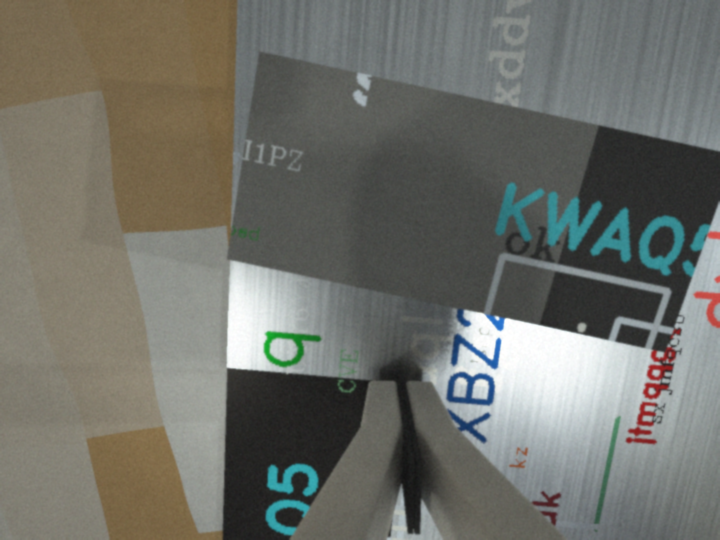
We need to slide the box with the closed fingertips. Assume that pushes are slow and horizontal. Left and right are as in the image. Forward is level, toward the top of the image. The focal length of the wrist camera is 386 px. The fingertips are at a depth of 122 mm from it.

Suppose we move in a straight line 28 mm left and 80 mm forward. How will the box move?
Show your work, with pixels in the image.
The push goes from [400, 407] to [306, 145].
In the image, it goes mostly up.
The center of mass is at [457, 209]. Projected to the push's height, it's at [451, 208].
The push's line passes left of the center of mass.
Pushing up, left of the center of mass, turns it clockwise.
Answer: It slides, and turns clockwise by about 35° (seen from above).
